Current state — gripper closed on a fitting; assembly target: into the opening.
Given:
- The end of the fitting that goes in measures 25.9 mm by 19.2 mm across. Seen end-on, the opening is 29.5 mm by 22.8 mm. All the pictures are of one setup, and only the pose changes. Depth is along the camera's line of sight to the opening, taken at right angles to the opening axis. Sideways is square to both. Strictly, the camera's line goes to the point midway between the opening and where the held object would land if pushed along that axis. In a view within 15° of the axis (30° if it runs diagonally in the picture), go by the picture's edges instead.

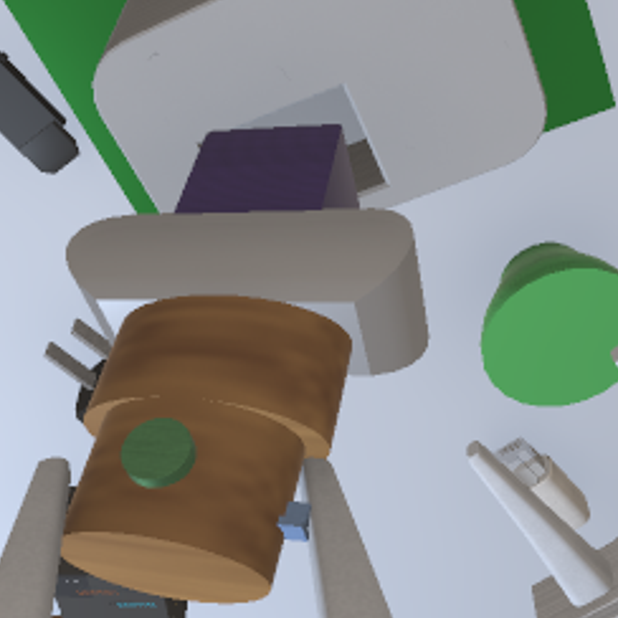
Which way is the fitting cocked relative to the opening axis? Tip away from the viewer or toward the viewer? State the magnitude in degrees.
Toward, 13°
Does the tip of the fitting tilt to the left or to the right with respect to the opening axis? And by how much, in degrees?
Right, 13°
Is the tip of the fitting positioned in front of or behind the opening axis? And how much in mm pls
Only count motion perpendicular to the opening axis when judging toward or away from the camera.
In front, 2.5 mm
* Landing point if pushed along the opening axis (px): [285, 153]
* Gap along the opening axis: 4.9 mm

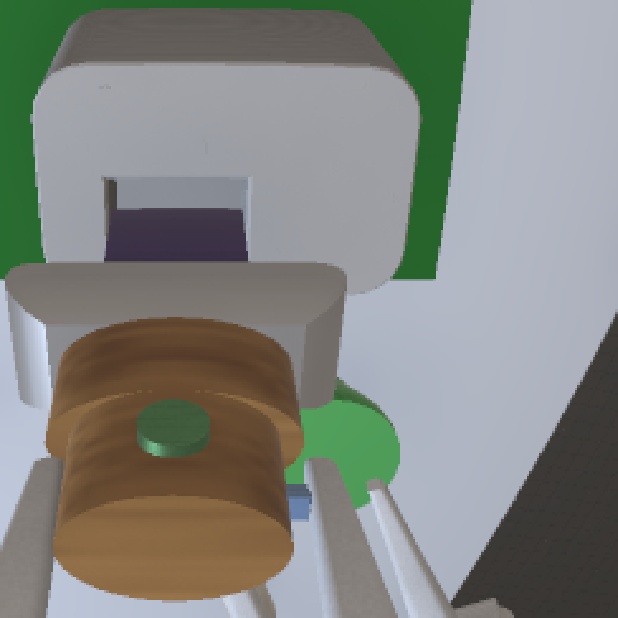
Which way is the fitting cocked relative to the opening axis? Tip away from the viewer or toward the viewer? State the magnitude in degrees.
0°
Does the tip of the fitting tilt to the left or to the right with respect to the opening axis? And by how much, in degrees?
0°
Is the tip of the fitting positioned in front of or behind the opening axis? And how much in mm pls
0.0 mm
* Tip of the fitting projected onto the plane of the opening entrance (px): [177, 227]
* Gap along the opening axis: 9.2 mm

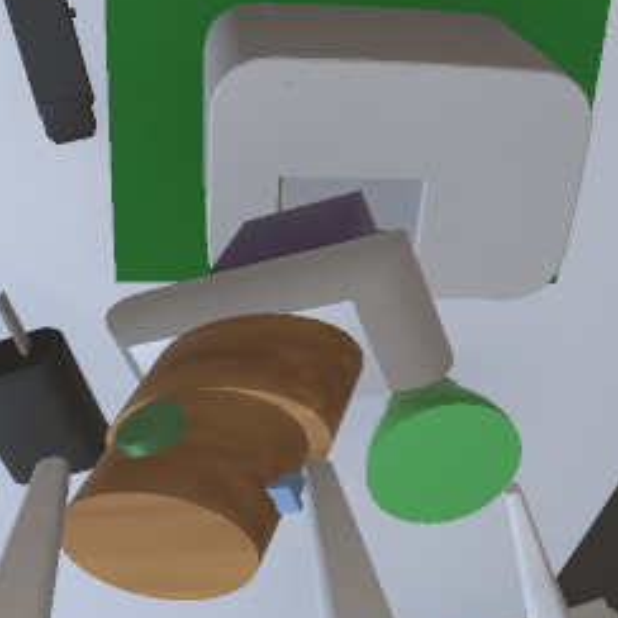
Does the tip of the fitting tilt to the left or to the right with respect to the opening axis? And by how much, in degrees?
Right, 22°
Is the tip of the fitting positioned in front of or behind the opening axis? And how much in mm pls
In front, 3.2 mm
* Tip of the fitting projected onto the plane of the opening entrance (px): [316, 226]
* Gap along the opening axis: 8.0 mm

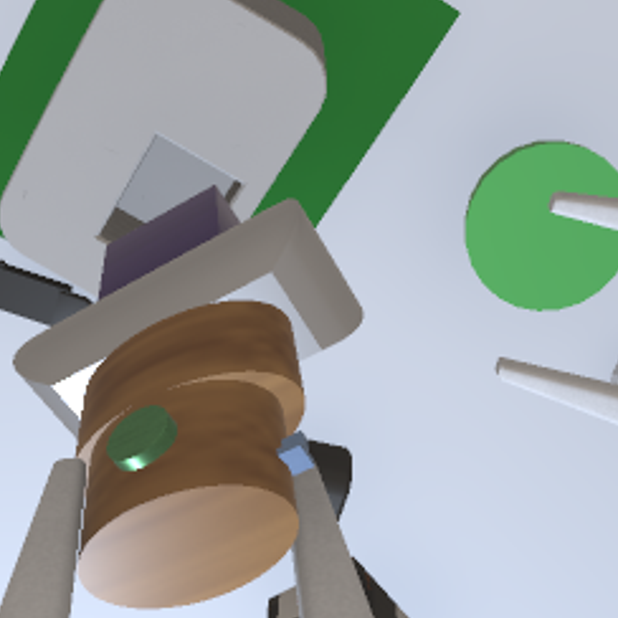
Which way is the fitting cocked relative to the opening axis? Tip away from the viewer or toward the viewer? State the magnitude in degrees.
Toward, 3°
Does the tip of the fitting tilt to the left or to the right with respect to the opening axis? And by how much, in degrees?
Left, 9°
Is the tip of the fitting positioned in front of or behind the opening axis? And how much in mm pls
In front, 4.2 mm
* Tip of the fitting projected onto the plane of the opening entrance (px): [200, 205]
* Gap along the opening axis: 26.8 mm

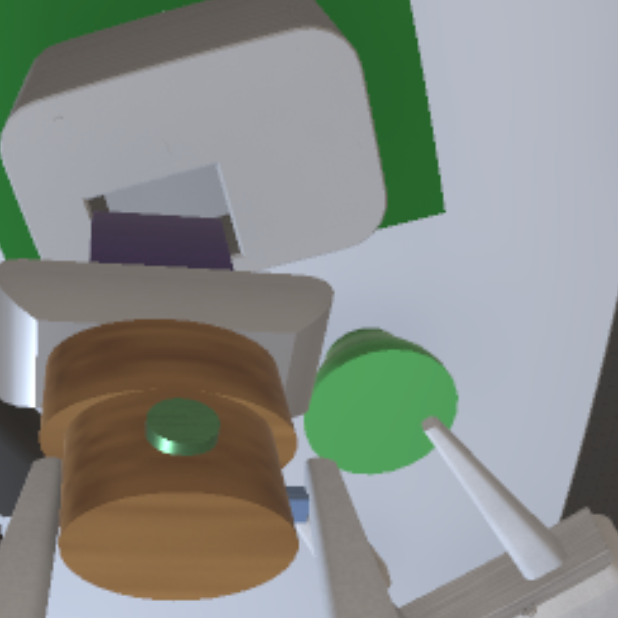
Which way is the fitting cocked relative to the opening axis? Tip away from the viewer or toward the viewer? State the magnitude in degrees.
Away, 1°
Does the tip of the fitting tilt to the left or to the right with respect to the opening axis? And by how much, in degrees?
Left, 2°
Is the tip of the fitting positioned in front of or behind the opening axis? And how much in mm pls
In front, 2.6 mm
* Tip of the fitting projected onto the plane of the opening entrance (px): [152, 217]
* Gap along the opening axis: 17.4 mm

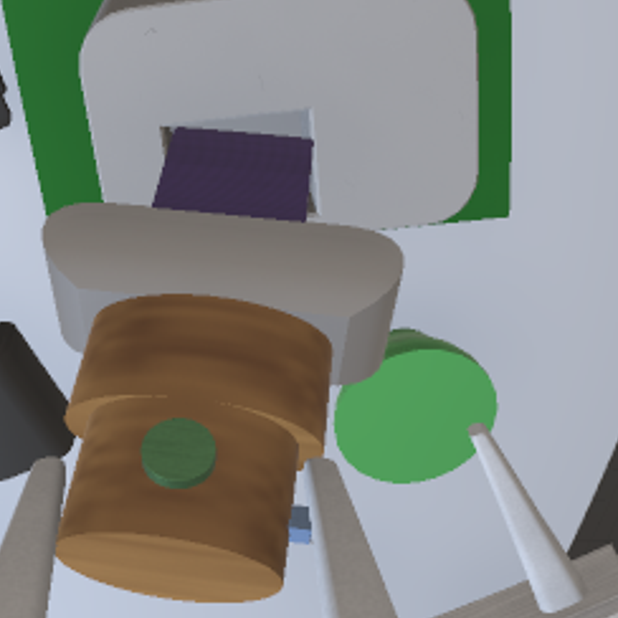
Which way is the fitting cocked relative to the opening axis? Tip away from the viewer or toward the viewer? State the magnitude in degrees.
Toward, 17°
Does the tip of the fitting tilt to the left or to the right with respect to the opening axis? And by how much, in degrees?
Right, 12°
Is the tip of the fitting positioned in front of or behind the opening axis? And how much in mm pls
In front, 5.1 mm
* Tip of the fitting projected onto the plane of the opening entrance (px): [240, 148]
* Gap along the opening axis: 11.9 mm

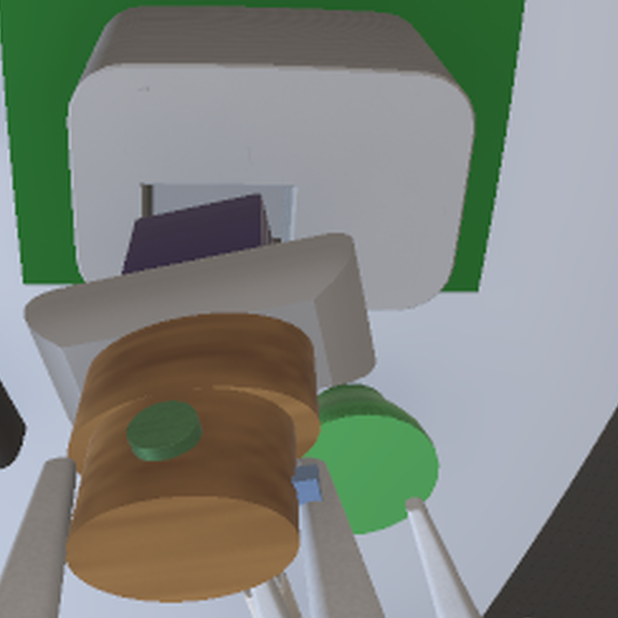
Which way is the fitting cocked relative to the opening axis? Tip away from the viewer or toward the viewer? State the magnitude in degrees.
0°
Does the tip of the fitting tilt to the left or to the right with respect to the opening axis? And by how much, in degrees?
Right, 2°
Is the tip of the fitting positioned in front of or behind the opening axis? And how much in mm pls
Behind, 1.2 mm
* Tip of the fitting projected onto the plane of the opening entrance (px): [209, 243]
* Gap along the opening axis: 0.6 mm

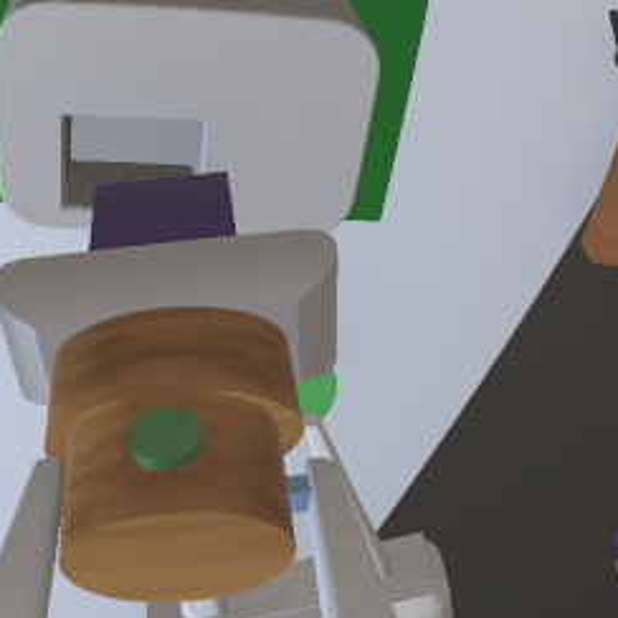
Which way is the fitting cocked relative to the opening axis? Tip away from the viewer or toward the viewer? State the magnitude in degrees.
0°
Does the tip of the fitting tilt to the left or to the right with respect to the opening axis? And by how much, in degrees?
0°
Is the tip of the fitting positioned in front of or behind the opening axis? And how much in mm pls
Behind, 1.5 mm
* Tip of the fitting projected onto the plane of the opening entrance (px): [165, 172]
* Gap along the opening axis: 17.7 mm
